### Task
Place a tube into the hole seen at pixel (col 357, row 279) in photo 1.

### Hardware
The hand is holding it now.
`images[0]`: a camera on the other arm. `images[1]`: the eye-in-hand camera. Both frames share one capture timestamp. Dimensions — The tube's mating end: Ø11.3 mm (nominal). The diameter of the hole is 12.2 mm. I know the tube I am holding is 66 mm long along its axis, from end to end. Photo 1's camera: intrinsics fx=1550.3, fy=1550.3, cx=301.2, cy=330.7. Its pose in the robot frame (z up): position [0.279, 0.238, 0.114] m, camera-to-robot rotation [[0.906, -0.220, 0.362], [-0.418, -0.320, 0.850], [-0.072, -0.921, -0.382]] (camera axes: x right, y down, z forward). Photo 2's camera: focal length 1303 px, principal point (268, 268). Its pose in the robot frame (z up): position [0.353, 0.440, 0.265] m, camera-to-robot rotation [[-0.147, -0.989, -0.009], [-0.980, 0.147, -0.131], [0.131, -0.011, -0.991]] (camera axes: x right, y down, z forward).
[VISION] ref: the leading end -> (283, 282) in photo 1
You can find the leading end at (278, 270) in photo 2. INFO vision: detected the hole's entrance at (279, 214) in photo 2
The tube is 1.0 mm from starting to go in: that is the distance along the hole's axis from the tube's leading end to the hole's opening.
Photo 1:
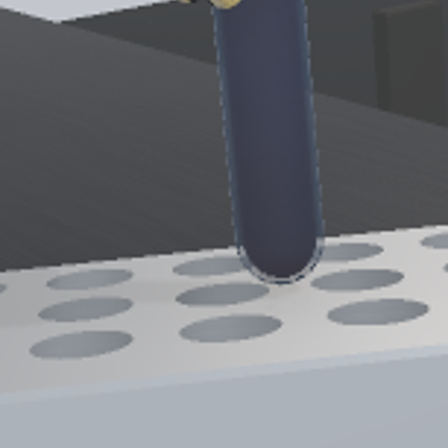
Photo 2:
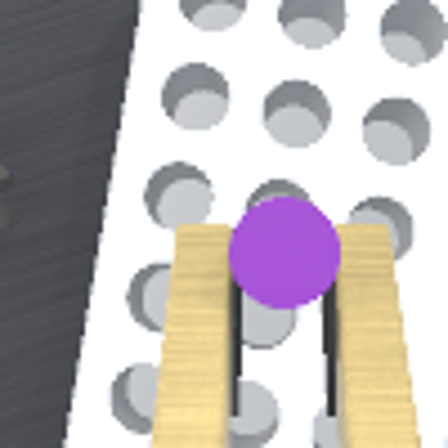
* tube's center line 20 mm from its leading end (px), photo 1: (269, 126)
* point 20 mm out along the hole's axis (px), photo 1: (345, 125)
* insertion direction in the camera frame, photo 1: [0.09, 0.96, 0.26]
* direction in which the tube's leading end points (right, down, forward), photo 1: [0.08, 0.96, 0.26]
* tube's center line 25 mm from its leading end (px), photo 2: (280, 265)
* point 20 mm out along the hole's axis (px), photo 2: (280, 204)
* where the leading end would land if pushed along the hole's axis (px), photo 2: (278, 271)
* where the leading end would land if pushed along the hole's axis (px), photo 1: (284, 290)
